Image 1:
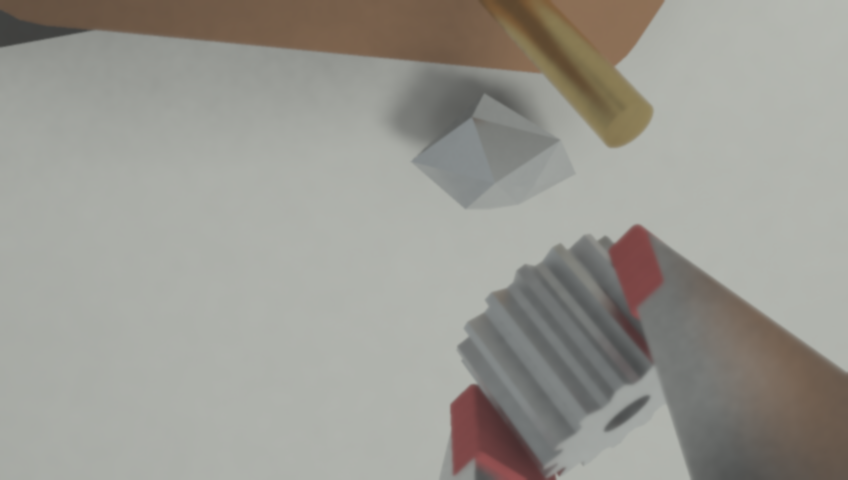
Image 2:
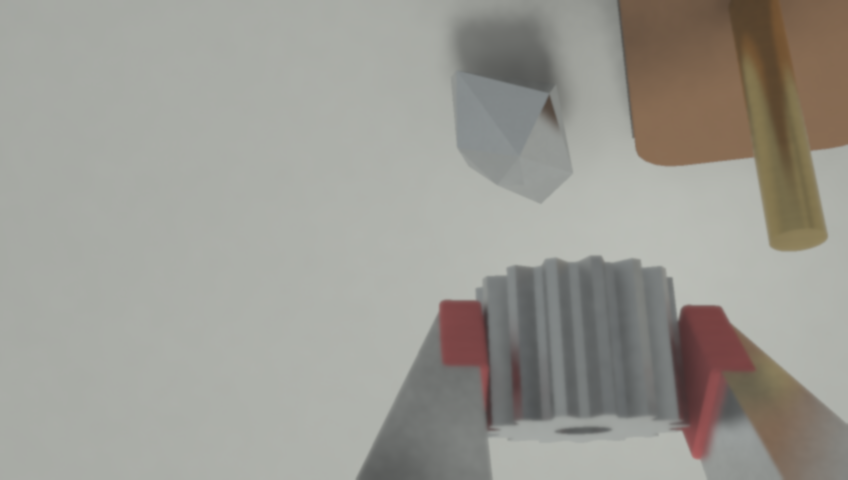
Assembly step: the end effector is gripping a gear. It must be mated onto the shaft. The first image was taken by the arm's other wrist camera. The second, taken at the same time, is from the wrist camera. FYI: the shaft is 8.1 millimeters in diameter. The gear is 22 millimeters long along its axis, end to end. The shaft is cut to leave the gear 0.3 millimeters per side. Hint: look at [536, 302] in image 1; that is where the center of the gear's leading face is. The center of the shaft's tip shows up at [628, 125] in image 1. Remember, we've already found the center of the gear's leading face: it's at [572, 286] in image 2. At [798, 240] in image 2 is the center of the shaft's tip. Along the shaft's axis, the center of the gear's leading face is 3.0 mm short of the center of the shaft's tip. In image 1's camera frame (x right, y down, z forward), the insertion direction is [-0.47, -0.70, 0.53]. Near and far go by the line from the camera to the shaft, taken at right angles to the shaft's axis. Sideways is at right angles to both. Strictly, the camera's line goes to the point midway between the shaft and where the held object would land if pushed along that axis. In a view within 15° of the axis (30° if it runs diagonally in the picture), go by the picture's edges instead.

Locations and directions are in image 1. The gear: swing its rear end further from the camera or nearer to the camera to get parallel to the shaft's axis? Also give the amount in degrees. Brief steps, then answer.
If it were straight, the gear would be seen about 66° from end-on
It's seen about 70° from end-on
Its rear end leans 70 - 66 = 4° further from the camera, so its leading end points nearer to the camera
Answer: 4° nearer
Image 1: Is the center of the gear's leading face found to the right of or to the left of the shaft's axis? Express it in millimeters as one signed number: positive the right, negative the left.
-26.5
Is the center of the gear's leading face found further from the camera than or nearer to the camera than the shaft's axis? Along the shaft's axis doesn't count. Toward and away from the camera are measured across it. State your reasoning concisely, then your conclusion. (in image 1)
Image 1: leading end at [536, 302], shaft at [628, 125]
Image 2: leading end at [572, 286], shaft at [798, 240]
Let g be the gap along the axis, d the offset away from image 1's camera, and s the offset to the right in image 1
s ≈ -26.5 mm
In image 1 it looks 11.2 mm out along the axis: 0.87 g + 0.49 d + 0.06 s = 11.2
In image 2 it looks -33.5 mm across the axis (right is positive): -0.68 d + 0.73 s = -33.5
Solving: g = 3.0 mm, d = 20.8 mm
Answer: Further
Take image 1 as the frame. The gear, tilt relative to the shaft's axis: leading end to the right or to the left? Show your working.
Leading end at [536, 302]
20 mm back along its center line: [617, 401]
If it were straight, that would be at [609, 404]
The difference has a component of 6.8 px to the right
At about 6.77 px/mm, that's 6.8 / 6.77 = 1.0 mm
Its rear end leans asin(1.0 / 20) = 3° that way, so its leading end points to the left
Answer: Left
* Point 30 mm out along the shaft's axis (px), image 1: [779, 288]
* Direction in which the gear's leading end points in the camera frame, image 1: [-0.53, -0.70, 0.48]
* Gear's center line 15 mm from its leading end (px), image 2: [579, 381]
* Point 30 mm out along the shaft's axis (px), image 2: [837, 447]
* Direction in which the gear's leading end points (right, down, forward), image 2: [-0.01, -0.94, 0.35]
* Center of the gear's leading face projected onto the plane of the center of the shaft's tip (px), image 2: [571, 269]
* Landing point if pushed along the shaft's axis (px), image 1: [526, 287]
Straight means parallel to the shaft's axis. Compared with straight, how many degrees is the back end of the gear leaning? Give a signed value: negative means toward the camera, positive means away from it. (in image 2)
+5°
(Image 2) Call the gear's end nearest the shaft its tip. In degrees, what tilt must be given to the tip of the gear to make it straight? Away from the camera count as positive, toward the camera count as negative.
+5°
